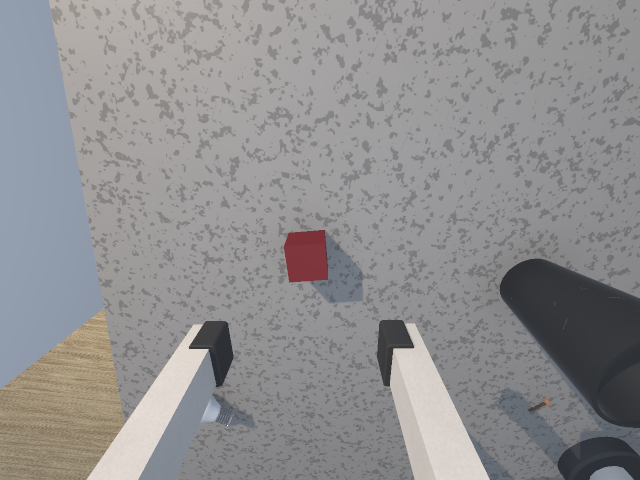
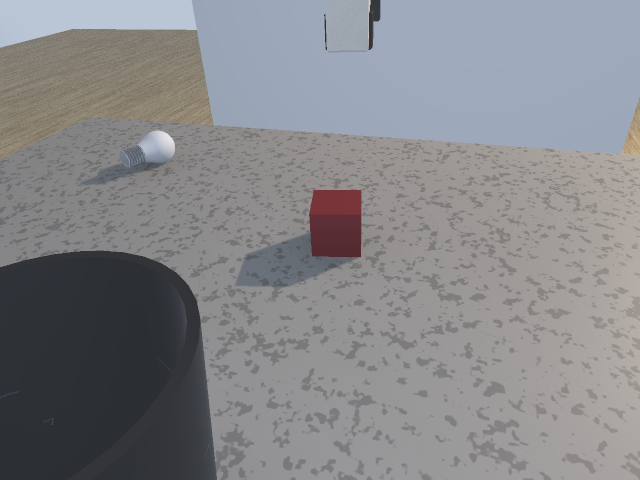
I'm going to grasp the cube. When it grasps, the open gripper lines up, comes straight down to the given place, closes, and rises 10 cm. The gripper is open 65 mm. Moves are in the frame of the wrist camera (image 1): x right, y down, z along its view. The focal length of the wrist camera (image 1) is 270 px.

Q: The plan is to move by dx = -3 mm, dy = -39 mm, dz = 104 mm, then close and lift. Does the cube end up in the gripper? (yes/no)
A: yes
